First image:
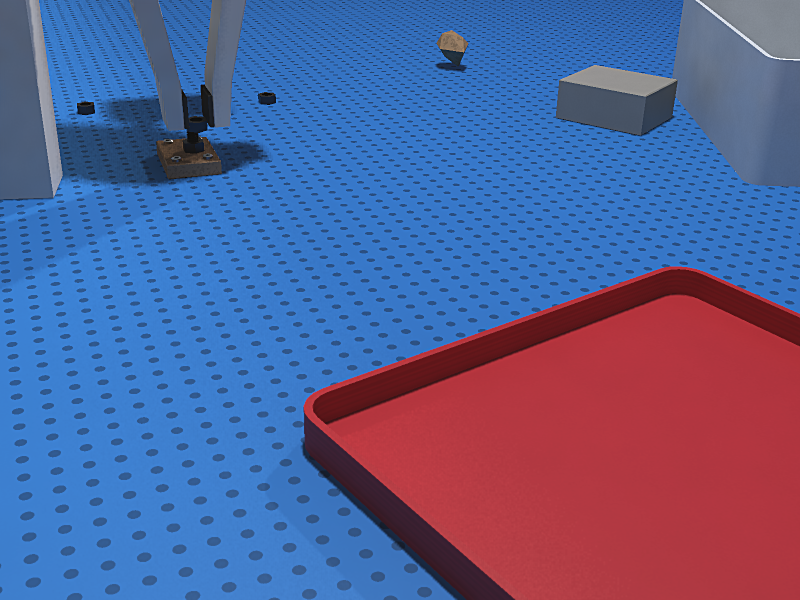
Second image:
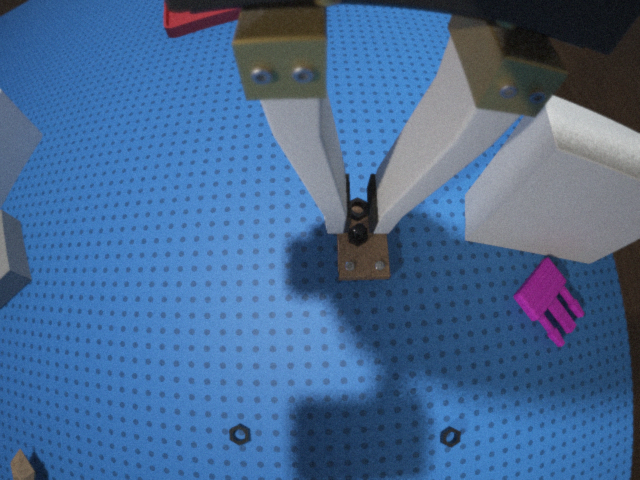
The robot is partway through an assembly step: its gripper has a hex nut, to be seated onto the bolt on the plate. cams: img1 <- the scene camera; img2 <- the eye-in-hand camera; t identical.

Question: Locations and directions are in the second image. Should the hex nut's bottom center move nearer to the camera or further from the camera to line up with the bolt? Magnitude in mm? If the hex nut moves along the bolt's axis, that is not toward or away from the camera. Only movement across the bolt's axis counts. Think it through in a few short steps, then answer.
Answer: The second image: bottom at (356, 211), bolt at (359, 228)
The first image: bottom at (196, 129), bolt at (192, 126)
Let g be the gap along the axis, d the offset away from the second image's camera, and s the offset to the right in the second image
s ≈ -3.4 mm
In the second image it looks 7.4 mm out along the axis: 0.39 g + 0.92 d + 0.02 s = 7.4
In the first image it looks -1.3 mm out along the axis: 0.96 g - 0.29 d + 0.04 s = -1.3
Solving: g = 1.1 mm, d = 7.7 mm
Final answer: Nearer, 7.7 mm

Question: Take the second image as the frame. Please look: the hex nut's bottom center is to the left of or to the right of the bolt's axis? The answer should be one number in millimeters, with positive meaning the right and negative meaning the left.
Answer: -3.4
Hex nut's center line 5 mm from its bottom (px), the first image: (196, 119)
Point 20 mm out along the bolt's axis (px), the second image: (364, 210)
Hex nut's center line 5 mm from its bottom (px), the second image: (357, 207)
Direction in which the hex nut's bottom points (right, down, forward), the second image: [0.00, 0.38, 0.92]
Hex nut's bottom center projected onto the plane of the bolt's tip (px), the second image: (356, 212)
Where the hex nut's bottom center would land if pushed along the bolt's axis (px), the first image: (197, 131)

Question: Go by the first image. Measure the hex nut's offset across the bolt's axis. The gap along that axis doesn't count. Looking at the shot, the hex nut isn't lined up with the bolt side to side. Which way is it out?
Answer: Right
